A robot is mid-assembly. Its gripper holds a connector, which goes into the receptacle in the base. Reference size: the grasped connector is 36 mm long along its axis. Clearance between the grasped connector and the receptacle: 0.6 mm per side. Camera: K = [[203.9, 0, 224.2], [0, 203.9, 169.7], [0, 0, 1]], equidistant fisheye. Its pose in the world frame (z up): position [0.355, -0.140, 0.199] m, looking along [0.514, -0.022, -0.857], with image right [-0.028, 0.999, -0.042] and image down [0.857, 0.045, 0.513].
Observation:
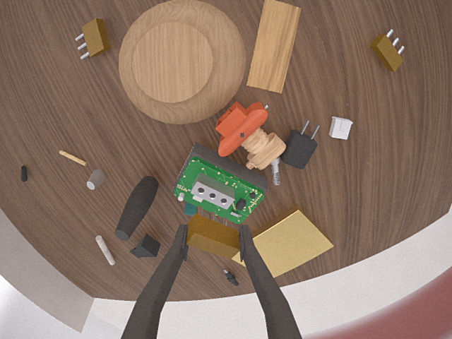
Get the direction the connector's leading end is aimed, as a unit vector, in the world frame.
[0.04, -0.12, -0.99]
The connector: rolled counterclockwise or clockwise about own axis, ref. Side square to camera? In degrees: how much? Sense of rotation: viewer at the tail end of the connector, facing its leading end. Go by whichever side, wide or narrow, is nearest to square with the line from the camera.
clockwise, 33°
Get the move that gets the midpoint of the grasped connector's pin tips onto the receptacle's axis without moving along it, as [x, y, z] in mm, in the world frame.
[3.0, -2.2, 0.0]
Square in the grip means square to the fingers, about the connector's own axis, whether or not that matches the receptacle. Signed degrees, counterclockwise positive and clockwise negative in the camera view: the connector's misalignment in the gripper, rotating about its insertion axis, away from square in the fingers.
-32°
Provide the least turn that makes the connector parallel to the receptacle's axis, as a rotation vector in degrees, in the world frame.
[7, 2, 0]
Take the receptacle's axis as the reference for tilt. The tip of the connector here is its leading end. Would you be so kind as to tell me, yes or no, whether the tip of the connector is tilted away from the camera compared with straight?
Yes
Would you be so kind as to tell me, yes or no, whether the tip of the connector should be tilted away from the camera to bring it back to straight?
No
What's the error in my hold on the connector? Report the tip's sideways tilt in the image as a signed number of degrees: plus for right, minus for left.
-7°
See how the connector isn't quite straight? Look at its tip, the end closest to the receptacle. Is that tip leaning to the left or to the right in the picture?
Left
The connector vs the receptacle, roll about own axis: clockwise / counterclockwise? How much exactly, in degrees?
clockwise, 4°
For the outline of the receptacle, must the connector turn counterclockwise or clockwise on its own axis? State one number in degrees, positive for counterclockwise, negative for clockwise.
+4
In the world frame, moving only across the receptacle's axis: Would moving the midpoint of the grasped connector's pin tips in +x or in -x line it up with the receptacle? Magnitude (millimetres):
+x, 3.0 mm
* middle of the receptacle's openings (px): [212, 196]
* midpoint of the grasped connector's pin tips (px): [212, 214]
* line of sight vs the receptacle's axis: 39°
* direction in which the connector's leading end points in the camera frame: [-0.08, -0.48, 0.87]
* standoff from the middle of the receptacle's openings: 27.3 mm
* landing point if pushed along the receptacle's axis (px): [214, 193]
